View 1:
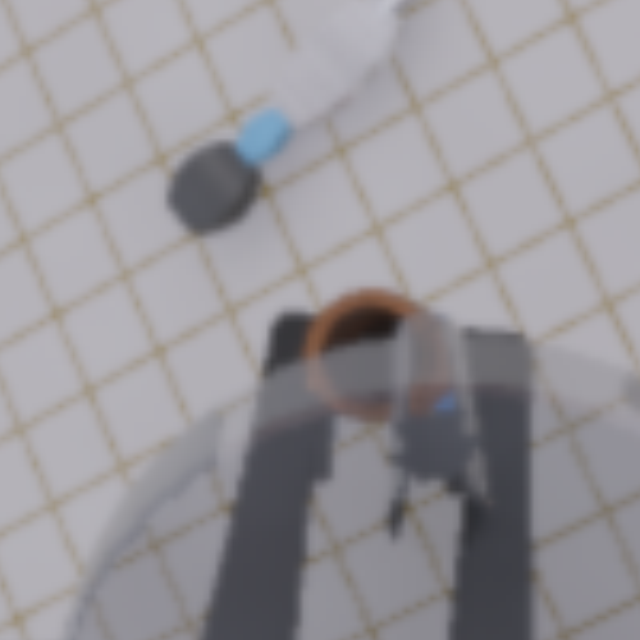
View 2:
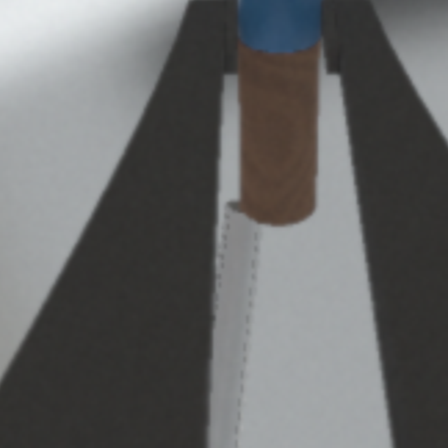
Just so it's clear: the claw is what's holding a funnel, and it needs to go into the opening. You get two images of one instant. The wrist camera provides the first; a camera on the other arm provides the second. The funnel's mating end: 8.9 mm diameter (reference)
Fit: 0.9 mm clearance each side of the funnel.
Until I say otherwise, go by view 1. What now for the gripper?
Tilt the funnel's back end 5 degrees left and 20 degrees up in the image, pivoting on its leading end. Move the funnel 6.2 mm left and 1.3 mm down in the image. Then slide it straight in.
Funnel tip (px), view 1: (429, 342)
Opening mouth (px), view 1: (371, 355)
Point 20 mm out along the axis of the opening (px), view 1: (351, 351)
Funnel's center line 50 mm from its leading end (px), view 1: (439, 531)
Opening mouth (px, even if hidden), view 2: (277, 205)
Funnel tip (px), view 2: (244, 205)
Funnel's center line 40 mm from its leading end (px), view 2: (219, 420)
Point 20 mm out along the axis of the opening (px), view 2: (276, 295)
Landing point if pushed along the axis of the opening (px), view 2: (244, 199)
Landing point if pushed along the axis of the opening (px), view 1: (429, 342)

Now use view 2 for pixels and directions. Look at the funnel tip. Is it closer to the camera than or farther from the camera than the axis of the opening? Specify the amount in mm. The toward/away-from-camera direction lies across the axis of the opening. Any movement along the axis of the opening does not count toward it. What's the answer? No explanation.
Farther, 1.9 mm

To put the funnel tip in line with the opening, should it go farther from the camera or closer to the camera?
Closer
